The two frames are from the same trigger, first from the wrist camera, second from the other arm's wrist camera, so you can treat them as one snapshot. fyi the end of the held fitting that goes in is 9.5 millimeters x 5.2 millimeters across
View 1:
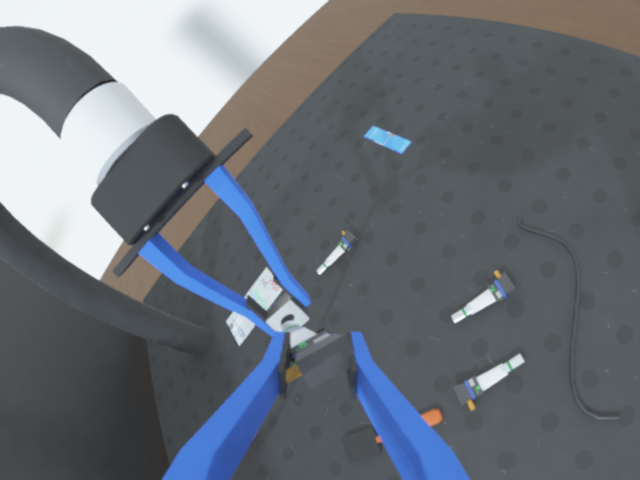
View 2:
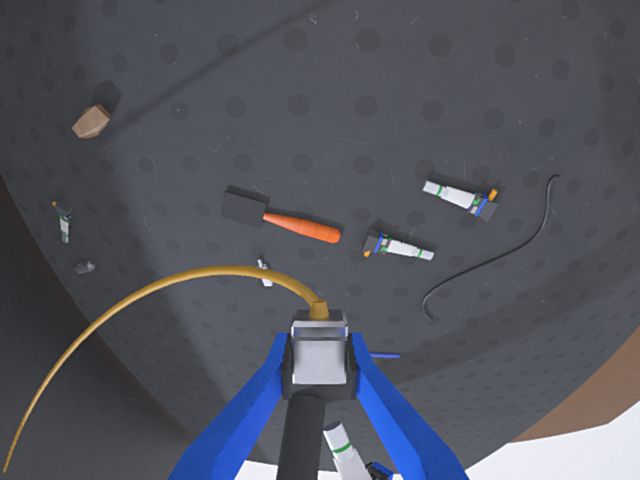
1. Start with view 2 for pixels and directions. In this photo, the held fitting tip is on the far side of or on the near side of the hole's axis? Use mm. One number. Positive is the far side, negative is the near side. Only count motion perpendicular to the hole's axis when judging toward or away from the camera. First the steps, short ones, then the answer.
View 2: tip at [331, 426], hole at [319, 373]
View 1: tip at [287, 326], hole at [287, 320]
Let g be the gap along the axis, d the offset away from view 2's camera, and s the offset to the right in view 2
s ≈ 5.8 mm
In view 2 it looks 24.8 mm out along the axis: 0.87 g - 0.5 d + 0.01 s = 24.8
In view 1 it looks 3.3 mm out along the axis: 0.4 g + 0.61 d - 0.68 s = 3.3
Solving: g = 25.6 mm, d = -4.9 mm
So: -4.9

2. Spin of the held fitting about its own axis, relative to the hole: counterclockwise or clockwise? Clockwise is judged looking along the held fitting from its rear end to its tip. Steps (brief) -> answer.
Across its tip, its midline runs from [323, 430] to [340, 421]
Matched to the hole, that would run from [322, 428] to [341, 423]
So it's rolled about 19° clockwise
So: Clockwise

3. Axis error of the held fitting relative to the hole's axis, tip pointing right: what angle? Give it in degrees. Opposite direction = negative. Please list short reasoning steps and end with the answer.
Tip at [331, 426]
30 mm back along its center line: [350, 467]
If it were straight, that would be at [330, 470]
The difference has a component of 19.8 px right
At about 2.04 px/mm, that's 19.8 / 2.04 = 9.7 mm
Its rear end leans asin(9.7 / 30) = 19° that way, so its tip points left
So: -19

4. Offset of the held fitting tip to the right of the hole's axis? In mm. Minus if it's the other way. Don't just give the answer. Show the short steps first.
Tip at [331, 426], hole at [319, 373]
Gap along the axis ≈ 25.6 mm
Pushed straight in, it lands at [332, 379]
Its miss has a component of 13.7 px right
Scale that way ≈ 2.37 px/mm
Offset = 13.7 / 2.37 = 5.8 mm
So: 5.8

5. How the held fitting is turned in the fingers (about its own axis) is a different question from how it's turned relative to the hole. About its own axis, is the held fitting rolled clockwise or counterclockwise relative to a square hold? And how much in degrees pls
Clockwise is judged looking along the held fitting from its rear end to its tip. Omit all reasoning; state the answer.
Counterclockwise, 26°

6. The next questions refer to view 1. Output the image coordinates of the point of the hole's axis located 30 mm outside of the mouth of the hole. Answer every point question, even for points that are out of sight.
[286, 342]

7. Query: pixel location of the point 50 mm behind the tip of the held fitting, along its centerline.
[313, 349]

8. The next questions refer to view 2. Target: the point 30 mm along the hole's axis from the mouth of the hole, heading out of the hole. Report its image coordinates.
[319, 426]

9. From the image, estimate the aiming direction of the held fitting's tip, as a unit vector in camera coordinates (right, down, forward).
[-0.32, -0.94, -0.12]

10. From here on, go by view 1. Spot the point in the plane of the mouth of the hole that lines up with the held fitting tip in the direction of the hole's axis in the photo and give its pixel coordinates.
[288, 309]
